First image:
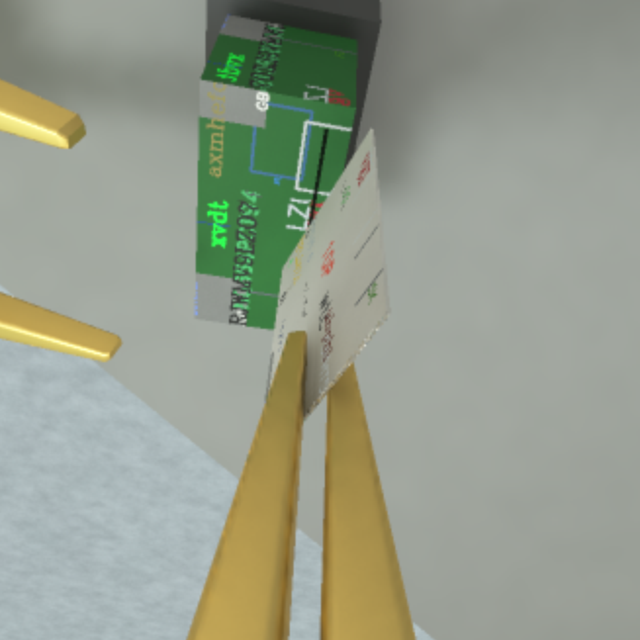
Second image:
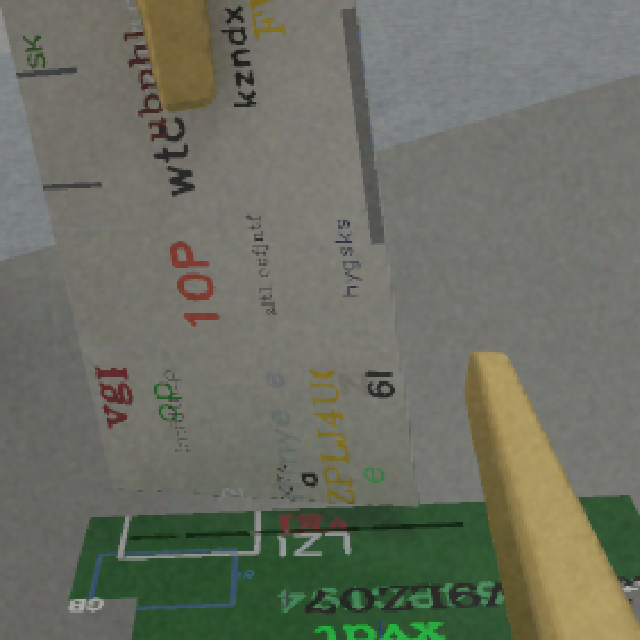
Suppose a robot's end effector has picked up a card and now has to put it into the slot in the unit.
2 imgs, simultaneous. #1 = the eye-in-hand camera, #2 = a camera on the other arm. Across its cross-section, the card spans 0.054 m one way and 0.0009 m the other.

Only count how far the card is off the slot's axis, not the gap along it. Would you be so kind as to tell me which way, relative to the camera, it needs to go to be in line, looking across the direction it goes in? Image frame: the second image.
Toward the camera
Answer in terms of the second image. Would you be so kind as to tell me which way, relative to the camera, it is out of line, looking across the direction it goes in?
Away from the camera
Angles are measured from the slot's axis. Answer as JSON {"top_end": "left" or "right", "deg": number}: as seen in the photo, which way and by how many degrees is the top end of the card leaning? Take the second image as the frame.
{"top_end": "left", "deg": 6}
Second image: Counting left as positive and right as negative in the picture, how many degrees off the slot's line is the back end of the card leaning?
6°
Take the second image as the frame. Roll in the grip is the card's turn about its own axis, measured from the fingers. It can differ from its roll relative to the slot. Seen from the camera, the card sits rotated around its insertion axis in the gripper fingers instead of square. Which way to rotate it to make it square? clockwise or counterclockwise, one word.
counterclockwise
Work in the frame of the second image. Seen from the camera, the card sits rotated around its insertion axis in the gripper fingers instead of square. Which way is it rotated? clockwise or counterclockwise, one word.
clockwise
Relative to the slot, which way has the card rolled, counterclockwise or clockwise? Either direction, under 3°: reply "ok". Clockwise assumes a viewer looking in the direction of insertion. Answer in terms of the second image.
Clockwise
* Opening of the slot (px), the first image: (312,208)
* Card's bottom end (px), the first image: (324,203)
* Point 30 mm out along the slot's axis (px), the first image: (307,268)
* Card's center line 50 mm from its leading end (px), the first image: (320,300)
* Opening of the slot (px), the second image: (295,531)
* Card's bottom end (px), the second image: (259,497)
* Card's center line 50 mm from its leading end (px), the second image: (206,206)
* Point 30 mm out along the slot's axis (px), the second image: (286,363)
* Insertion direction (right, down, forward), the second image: [0.07, 0.91, 0.41]
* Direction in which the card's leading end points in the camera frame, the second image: [0.16, 0.90, 0.40]
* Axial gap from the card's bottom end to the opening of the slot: 5 mm
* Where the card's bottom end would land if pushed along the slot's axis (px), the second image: (260,522)
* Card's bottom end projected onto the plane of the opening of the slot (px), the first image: (325,195)
